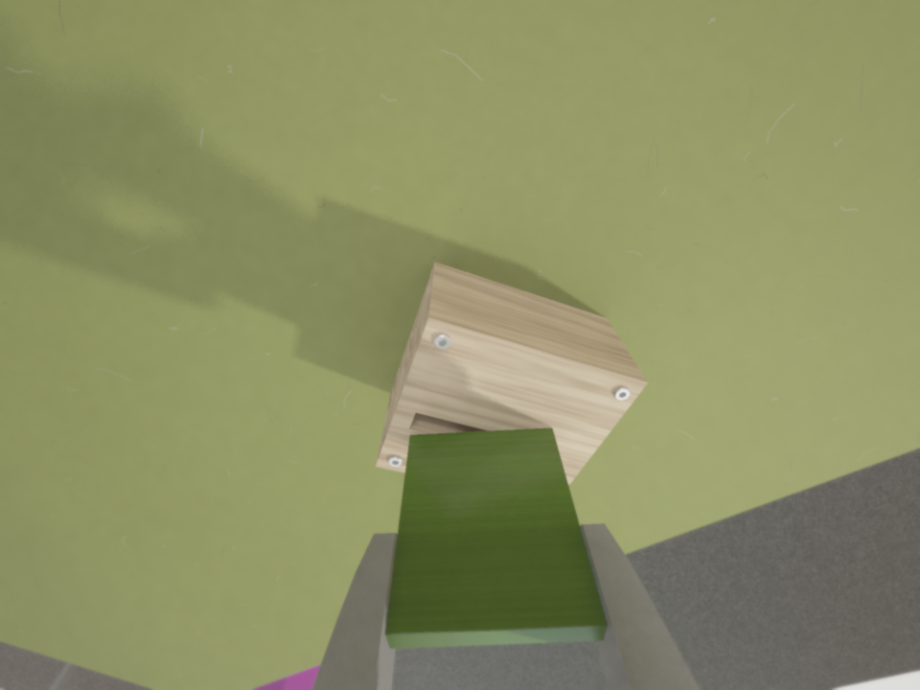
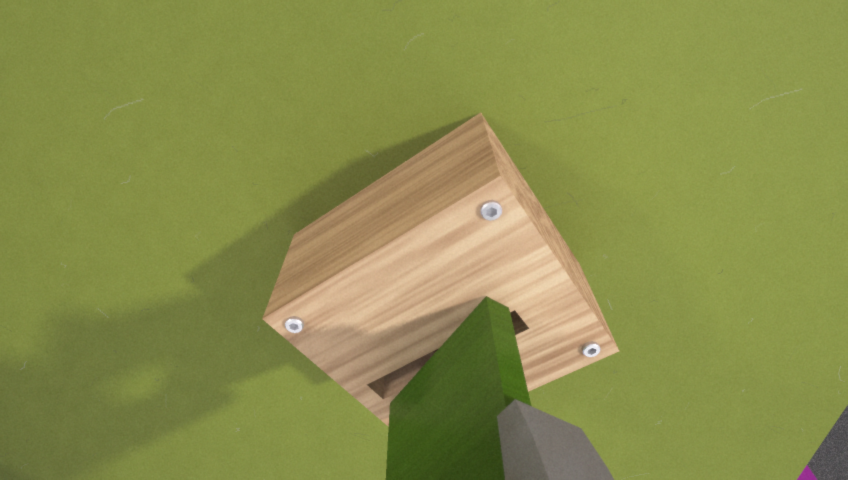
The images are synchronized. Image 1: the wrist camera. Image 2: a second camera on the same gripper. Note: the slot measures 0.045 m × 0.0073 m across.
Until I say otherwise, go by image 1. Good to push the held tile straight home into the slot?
No. Turn the held tile 23 degrees clockwise, as seen from its tail end. Then push it straight in.
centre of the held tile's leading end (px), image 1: x=481, y=438
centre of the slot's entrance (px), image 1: x=480, y=437
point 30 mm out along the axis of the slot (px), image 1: x=487, y=525
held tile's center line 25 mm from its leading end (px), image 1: x=486, y=508
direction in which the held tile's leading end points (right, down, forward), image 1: [-0.01, -0.55, 0.84]
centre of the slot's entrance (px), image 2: x=444, y=357
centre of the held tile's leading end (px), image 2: x=445, y=358
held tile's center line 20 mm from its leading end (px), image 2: x=449, y=425
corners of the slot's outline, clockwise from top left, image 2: x=366, y=384, x=514, y=310, x=529, y=328, x=383, y=399
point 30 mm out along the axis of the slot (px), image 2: x=451, y=466
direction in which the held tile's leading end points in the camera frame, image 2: [-0.01, -0.55, 0.84]
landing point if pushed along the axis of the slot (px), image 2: x=445, y=357
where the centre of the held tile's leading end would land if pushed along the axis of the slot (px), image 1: x=481, y=438
